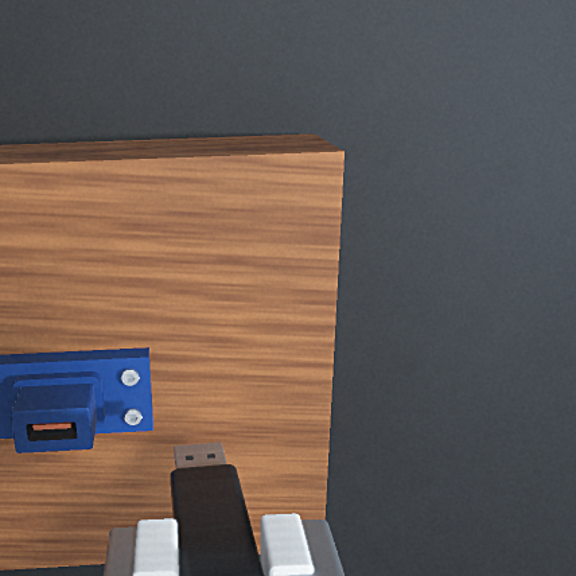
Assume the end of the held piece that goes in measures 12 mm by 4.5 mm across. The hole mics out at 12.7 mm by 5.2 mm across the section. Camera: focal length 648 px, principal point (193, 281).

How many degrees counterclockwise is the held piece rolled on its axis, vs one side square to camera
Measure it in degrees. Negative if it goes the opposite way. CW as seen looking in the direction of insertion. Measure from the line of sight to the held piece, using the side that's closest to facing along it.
-7.1

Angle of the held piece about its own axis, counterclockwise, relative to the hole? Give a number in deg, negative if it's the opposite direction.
0.0

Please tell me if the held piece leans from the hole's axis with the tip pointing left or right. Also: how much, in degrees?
2.6 degrees left

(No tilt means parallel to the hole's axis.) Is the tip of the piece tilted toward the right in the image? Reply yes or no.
no
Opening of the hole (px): (51, 431)
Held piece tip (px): (198, 450)
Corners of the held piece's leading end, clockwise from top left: (173, 445), (221, 441), (221, 456), (174, 460)
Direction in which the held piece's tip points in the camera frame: [-0.10, -0.35, 0.93]
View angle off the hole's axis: 34.3 degrees
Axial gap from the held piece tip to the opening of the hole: 7 mm
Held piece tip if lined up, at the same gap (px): (47, 448)
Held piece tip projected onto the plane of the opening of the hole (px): (196, 434)
